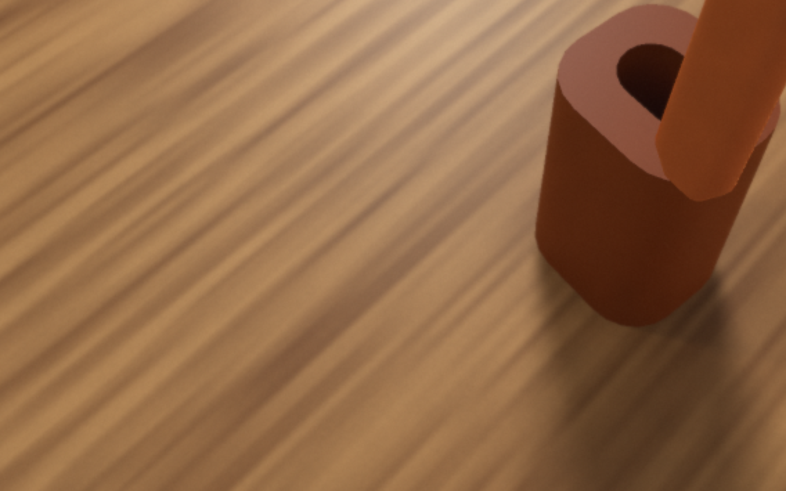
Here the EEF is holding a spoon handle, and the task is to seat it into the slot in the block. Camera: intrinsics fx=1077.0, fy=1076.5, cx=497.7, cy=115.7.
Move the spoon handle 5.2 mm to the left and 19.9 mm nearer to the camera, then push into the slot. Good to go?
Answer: Not yet. That move goes the wrong way. Swing the spoon handle's top 2 degrees to the left, pivoting on its leading end. Move the spoon handle 5.2 mm to the left and 19.9 mm further from the camera. Then push it straight in.
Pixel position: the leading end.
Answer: (686, 179)
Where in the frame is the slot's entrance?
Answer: (668, 85)
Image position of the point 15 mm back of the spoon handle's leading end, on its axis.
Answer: (722, 95)
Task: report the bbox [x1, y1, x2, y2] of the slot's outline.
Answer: [616, 43, 721, 128]
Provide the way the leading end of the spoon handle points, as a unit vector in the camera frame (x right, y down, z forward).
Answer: [-0.09, 0.59, 0.80]
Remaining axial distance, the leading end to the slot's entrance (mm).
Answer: 9.7 mm
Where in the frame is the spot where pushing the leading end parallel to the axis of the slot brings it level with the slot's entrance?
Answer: (671, 225)
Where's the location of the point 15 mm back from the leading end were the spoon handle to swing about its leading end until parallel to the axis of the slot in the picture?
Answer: (716, 95)
